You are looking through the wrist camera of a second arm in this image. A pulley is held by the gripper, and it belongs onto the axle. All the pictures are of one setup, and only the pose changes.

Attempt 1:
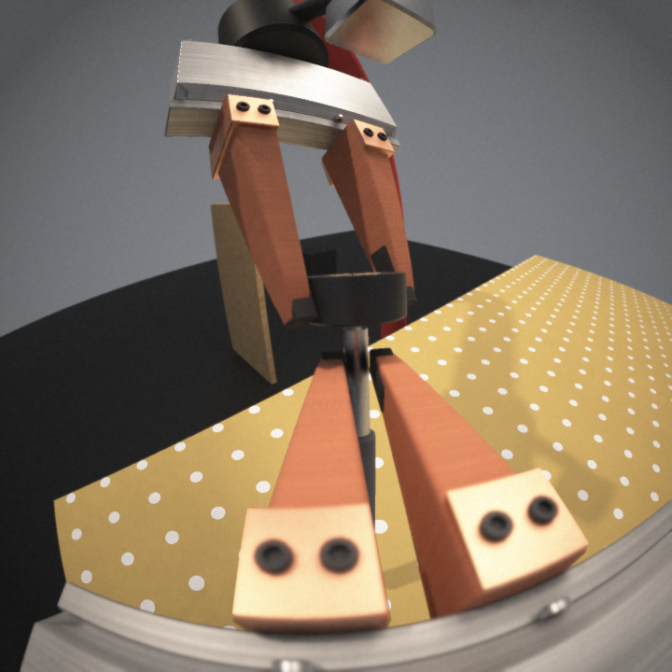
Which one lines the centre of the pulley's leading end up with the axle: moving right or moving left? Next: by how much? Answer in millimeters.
0.0 mm
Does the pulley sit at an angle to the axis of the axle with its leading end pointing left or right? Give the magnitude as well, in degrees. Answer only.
0 degrees
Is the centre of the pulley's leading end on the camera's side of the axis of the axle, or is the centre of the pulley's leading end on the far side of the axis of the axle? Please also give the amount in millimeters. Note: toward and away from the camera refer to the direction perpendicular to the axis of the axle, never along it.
0.0 mm
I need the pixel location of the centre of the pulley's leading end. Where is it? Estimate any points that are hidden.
(354, 316)
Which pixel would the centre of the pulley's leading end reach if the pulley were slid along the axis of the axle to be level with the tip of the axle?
(354, 325)
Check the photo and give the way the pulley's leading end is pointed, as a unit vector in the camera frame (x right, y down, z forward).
[0.05, 0.97, 0.22]
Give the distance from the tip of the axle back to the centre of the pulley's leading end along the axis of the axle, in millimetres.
3.0 mm

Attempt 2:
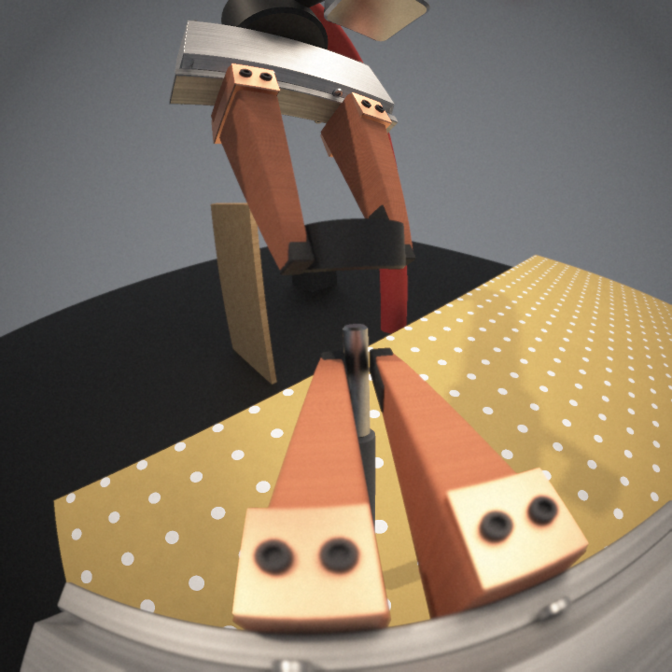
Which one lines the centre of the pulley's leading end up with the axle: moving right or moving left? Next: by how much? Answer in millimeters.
0.0 mm
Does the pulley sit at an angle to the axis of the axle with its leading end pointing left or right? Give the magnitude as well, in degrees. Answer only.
0 degrees
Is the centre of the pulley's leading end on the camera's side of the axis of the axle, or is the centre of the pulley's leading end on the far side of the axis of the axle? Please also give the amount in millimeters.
0.0 mm
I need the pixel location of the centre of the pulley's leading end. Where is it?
(352, 269)
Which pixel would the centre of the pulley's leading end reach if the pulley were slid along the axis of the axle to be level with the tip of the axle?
(354, 325)
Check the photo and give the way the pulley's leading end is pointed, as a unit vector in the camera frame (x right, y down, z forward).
[0.05, 0.98, 0.21]
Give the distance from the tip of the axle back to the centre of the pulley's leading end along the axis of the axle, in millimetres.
18.9 mm

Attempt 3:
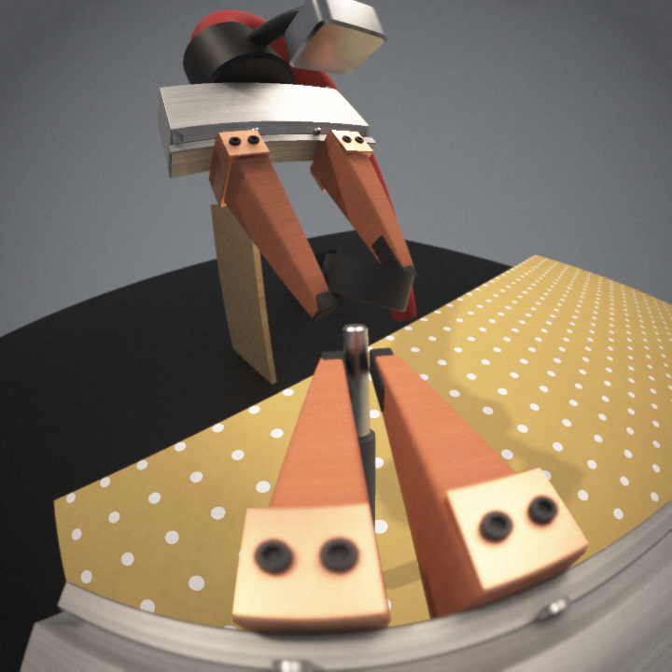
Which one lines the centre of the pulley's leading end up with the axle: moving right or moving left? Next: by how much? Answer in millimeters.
Left, 2.8 mm
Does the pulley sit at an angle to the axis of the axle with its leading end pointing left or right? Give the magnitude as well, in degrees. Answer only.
Left, 16 degrees
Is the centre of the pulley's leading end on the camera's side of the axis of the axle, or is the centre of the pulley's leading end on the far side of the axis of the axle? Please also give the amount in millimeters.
Far side, 17.8 mm
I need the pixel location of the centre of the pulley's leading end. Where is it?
(361, 300)
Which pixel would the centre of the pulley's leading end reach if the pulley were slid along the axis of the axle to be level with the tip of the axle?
(362, 317)
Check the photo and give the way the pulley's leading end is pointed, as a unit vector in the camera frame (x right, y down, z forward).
[-0.24, 0.96, 0.16]
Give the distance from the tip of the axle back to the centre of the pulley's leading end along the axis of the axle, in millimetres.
6.6 mm

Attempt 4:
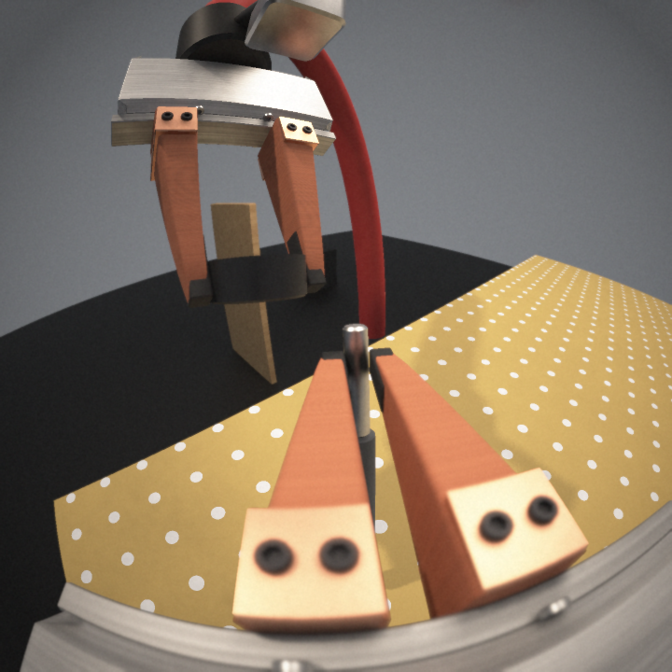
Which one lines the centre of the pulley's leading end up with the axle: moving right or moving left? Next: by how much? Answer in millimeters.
Right, 33.0 mm
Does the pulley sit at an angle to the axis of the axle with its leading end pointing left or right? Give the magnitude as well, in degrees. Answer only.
Left, 1 degree
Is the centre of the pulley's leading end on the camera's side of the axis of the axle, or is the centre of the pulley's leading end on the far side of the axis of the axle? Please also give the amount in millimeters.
Far side, 8.9 mm
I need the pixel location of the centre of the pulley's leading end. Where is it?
(258, 298)
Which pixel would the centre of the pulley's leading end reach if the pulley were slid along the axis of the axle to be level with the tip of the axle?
(261, 328)
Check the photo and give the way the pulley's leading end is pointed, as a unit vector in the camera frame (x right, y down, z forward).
[0.04, 0.98, 0.21]
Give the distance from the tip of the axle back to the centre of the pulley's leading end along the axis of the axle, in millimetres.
11.0 mm

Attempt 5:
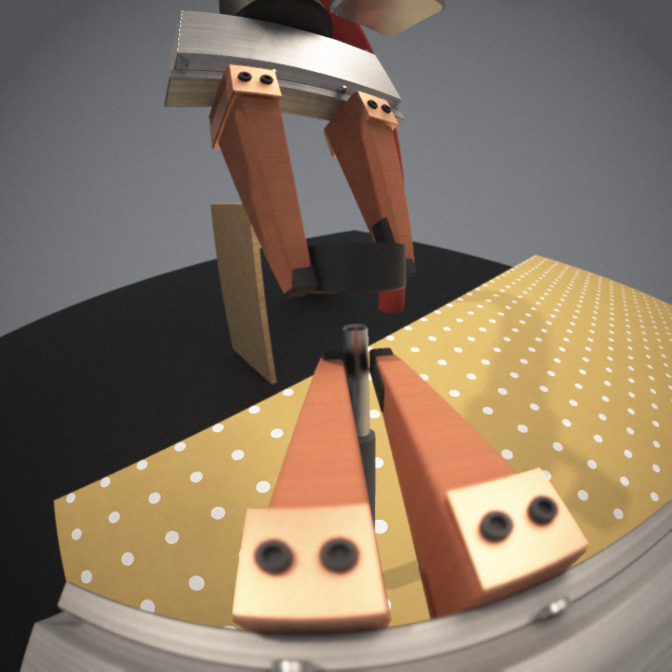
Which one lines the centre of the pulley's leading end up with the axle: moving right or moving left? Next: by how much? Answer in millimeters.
Left, 0.2 mm
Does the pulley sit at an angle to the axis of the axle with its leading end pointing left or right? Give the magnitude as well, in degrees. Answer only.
Left, 1 degree
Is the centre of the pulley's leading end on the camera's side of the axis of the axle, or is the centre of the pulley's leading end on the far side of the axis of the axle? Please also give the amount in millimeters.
Far side, 1.6 mm
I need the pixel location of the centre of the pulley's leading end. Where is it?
(353, 287)
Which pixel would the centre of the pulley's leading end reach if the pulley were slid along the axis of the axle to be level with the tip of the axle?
(355, 324)
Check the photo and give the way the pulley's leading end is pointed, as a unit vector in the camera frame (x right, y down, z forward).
[0.04, 0.97, 0.24]
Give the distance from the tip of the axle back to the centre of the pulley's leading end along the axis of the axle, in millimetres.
12.7 mm

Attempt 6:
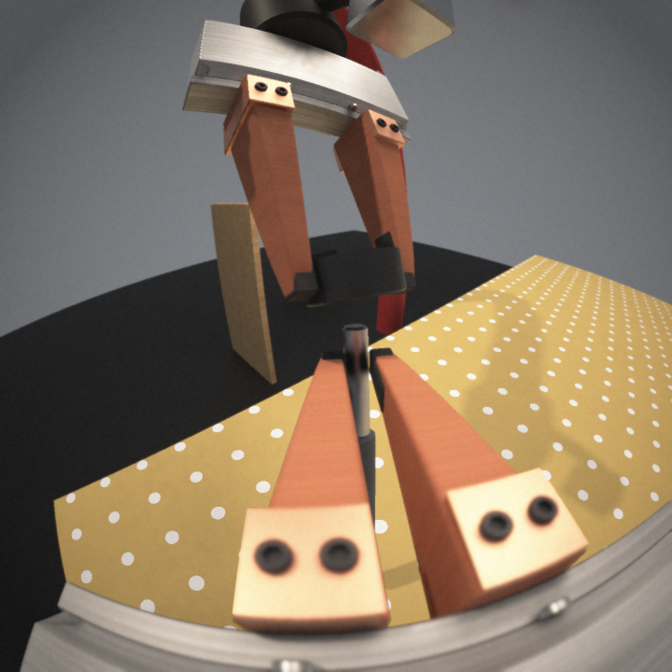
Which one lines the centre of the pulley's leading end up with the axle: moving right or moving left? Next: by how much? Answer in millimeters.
Left, 1.1 mm
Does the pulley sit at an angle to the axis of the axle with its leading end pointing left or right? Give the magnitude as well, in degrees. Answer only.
Right, 8 degrees
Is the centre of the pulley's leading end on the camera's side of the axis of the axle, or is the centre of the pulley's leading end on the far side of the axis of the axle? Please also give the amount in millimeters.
Far side, 4.0 mm
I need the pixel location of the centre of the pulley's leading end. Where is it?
(356, 297)
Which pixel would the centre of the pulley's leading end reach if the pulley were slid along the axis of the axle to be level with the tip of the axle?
(357, 323)
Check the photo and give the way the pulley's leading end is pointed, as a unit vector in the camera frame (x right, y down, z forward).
[0.18, 0.97, 0.15]
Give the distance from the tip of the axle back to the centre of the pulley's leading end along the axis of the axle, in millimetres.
9.1 mm
